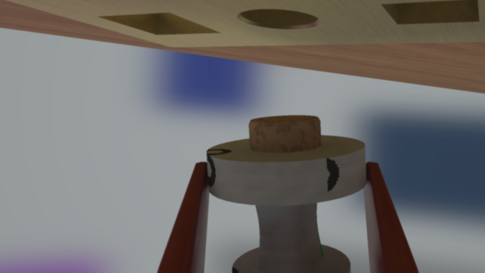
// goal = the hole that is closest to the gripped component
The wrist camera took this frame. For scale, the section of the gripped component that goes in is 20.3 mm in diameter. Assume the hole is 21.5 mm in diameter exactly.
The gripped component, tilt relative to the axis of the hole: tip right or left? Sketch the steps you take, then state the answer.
Tip at [284, 118]
30 mm back along its center line: [289, 222]
If it were straight, that would be at [277, 225]
The difference has a component of 11.6 px right
At about 3.52 px/mm, that's 11.6 / 3.52 = 3.3 mm
Its tail end leans asin(3.3 / 30) = 6° that way, so its tip points left
Final answer: Left
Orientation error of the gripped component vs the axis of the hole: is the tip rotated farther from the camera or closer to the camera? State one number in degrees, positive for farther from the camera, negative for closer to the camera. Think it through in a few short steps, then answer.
If it were straight, the gripped component would be seen about 89° from end-on
It's seen about 96° from end-on
Its tail end leans 96 - 89 = 7° farther from the camera, so its tip points closer to the camera
Final answer: -7
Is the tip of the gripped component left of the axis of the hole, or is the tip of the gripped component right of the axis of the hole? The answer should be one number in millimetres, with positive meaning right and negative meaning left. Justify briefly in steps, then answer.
Tip at [284, 118], hole at [278, 20]
Gap along the axis ≈ 27.2 mm
Pushed straight in, it lands at [290, 23]
Its miss has a component of 11.5 px right
Scale that way ≈ 3.55 px/mm
Offset = 11.5 / 3.55 = 3.2 mm
Final answer: 3.2
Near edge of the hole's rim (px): [279, 10]
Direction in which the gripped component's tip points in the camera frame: [-0.05, -1.00, -0.07]
